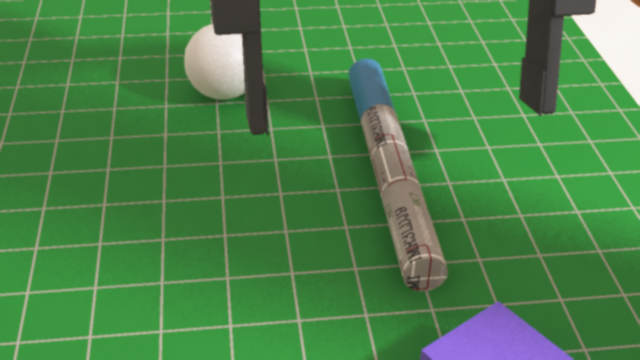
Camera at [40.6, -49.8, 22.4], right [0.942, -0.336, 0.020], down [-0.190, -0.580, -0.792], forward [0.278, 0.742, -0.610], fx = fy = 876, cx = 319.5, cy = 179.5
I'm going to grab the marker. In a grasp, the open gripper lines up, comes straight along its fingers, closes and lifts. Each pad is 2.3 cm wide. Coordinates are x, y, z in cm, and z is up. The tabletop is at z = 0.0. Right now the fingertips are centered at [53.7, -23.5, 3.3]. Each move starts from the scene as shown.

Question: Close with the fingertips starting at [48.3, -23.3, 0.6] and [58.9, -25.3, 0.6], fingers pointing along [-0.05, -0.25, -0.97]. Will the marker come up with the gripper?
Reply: Yes

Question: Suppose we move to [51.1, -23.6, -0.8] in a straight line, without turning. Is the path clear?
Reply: No

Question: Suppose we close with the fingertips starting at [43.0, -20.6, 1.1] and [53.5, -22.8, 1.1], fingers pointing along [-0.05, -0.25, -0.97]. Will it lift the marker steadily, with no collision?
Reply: No.

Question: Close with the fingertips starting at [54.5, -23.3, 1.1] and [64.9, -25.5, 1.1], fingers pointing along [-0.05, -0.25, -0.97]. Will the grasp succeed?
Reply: No

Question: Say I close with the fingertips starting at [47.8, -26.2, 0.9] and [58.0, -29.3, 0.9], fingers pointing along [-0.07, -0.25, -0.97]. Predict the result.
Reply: It's held firmly, and lifts cleanly.

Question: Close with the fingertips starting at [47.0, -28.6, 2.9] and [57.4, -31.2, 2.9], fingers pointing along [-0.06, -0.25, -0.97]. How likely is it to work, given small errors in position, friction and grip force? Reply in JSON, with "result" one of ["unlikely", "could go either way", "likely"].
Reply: {"result": "unlikely"}
